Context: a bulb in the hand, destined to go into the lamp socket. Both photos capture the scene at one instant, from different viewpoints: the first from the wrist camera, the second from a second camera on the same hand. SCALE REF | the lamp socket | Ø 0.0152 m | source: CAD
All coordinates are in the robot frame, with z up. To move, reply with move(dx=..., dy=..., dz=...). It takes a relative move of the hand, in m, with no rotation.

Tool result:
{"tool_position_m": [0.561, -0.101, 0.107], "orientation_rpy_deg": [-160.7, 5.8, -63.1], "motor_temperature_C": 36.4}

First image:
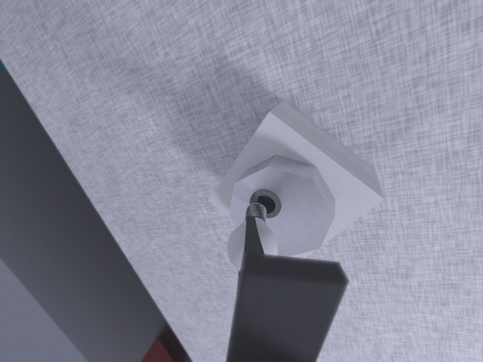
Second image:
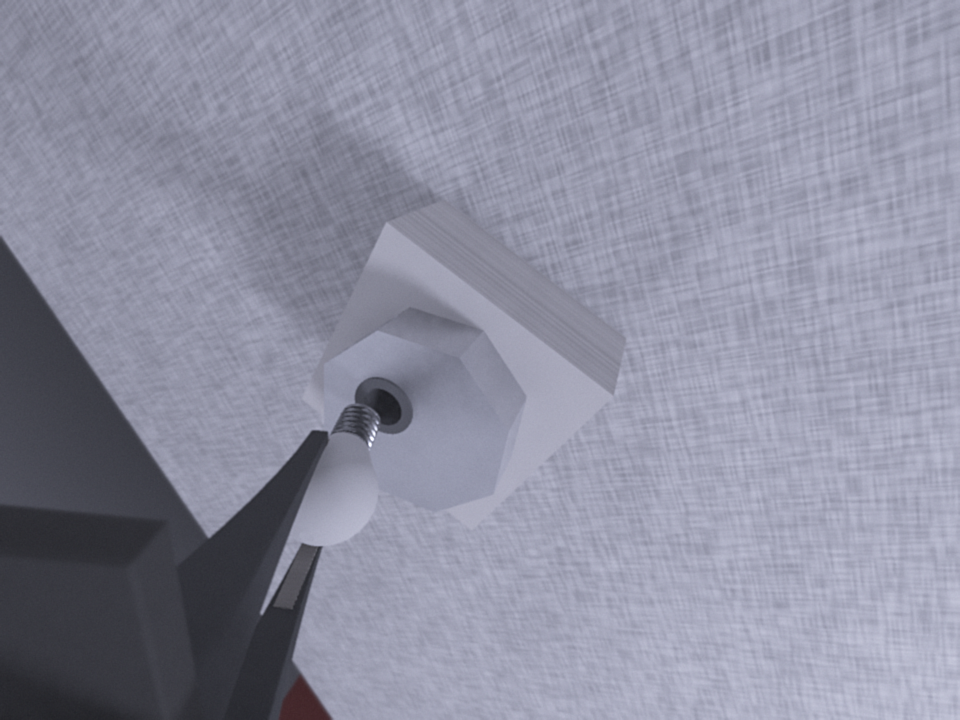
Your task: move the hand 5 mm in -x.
move(dx=-0.005, dy=0.000, dz=0.000)
